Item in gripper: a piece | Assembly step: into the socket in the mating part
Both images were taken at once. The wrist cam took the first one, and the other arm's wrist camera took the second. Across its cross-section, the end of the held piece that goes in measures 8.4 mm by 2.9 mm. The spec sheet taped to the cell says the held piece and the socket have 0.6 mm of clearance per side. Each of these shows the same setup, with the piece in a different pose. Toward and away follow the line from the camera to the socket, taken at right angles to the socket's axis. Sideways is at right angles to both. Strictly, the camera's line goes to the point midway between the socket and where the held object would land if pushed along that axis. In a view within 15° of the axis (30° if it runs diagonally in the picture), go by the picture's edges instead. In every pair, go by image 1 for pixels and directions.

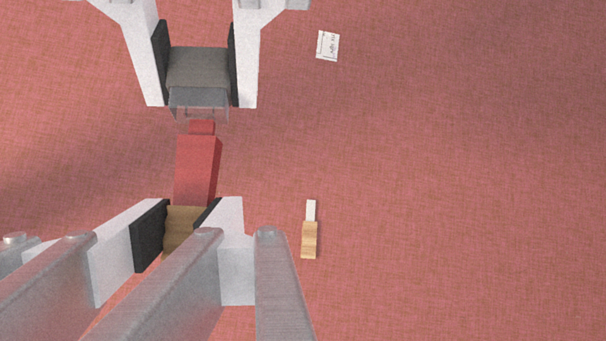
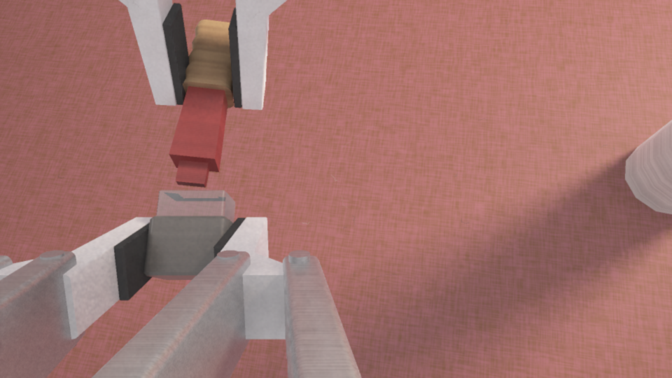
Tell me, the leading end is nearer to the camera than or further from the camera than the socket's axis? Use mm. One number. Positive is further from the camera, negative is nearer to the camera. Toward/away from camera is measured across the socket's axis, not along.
-2.9

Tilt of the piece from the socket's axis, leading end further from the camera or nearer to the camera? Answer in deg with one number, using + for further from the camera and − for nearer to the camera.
-6.8
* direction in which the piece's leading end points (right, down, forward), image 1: [0.05, -0.98, 0.21]

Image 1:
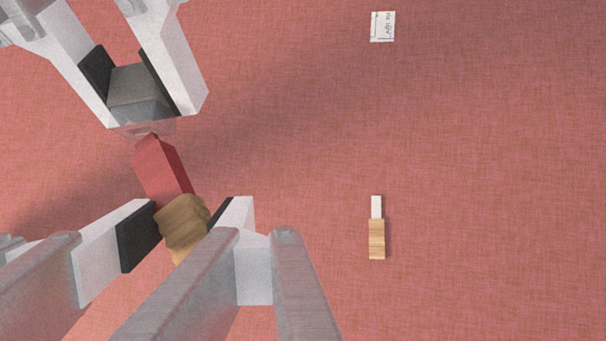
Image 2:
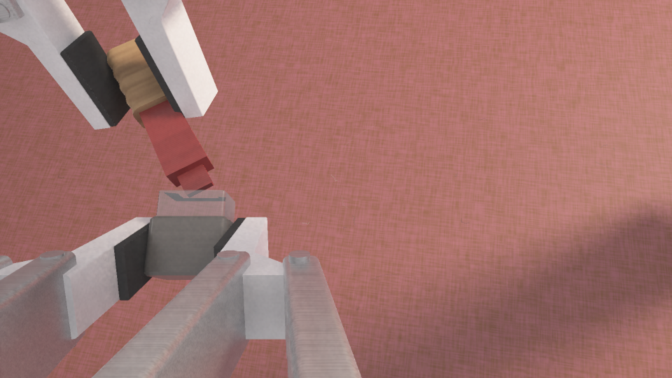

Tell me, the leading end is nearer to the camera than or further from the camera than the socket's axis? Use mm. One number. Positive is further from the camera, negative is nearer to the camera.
1.2

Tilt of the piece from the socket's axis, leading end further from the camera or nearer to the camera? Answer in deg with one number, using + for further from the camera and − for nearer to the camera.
18.6
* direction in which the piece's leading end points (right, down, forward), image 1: [-0.51, -0.78, 0.36]
